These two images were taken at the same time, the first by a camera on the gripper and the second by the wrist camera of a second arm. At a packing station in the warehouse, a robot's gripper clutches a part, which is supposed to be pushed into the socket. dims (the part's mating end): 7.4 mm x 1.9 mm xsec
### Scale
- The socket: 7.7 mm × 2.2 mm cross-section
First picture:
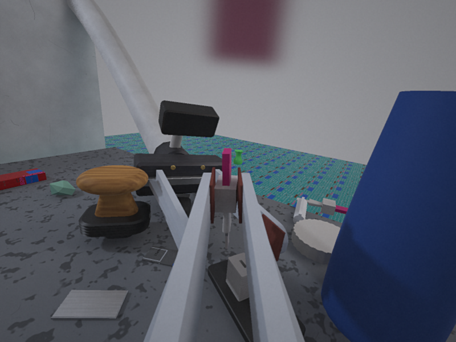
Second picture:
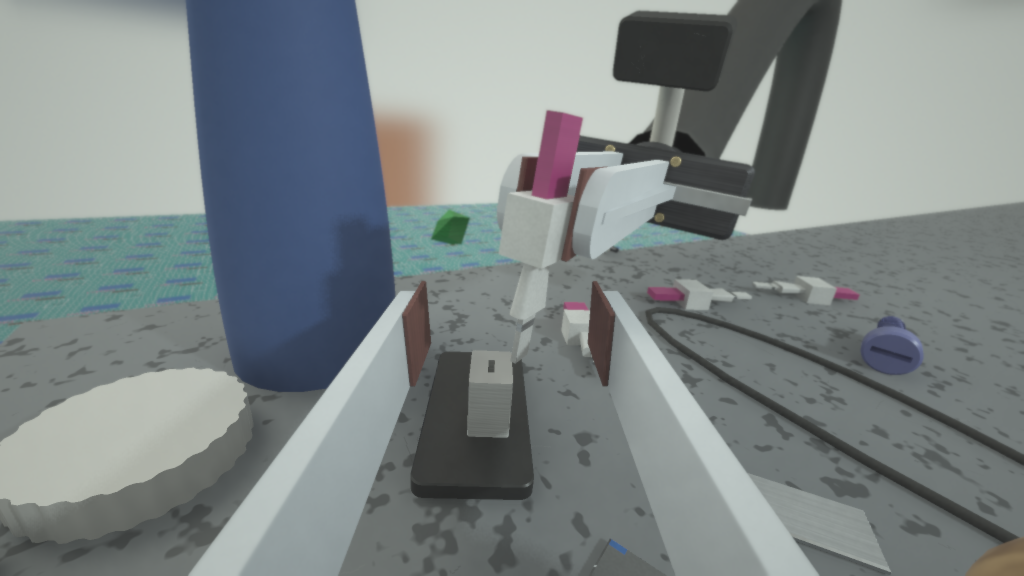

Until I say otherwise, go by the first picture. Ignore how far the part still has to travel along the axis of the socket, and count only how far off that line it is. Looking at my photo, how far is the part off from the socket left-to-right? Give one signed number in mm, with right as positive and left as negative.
-12.6 mm

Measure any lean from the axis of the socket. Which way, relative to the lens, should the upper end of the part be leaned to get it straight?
Away from the lens

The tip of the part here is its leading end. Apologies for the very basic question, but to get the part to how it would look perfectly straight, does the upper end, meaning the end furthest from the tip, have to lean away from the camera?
Yes

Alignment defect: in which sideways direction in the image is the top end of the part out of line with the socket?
Left

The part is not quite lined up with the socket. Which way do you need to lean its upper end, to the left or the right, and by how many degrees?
To the right, 4°

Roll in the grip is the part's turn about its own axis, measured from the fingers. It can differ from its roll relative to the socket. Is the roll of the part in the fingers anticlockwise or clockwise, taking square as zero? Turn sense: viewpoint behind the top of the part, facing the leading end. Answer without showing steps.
clockwise

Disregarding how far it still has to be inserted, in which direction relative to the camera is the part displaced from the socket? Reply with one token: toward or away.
away

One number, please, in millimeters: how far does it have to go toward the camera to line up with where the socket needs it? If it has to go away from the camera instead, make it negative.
+4.3 mm

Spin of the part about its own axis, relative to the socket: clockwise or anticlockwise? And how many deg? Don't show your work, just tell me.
clockwise, 34 degrees

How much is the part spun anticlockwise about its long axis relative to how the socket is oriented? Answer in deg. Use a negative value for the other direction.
-34
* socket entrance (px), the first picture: [243, 263]
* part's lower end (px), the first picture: [227, 245]
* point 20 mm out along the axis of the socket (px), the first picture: [246, 239]
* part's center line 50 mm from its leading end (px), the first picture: [226, 180]
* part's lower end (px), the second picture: [518, 357]
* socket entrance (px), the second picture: [491, 366]
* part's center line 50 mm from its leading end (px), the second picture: [550, 193]
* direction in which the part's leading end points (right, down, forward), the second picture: [-0.16, 0.92, 0.37]
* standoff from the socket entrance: 10.3 mm
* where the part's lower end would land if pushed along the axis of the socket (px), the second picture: [516, 386]
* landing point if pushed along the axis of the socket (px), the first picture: [225, 257]
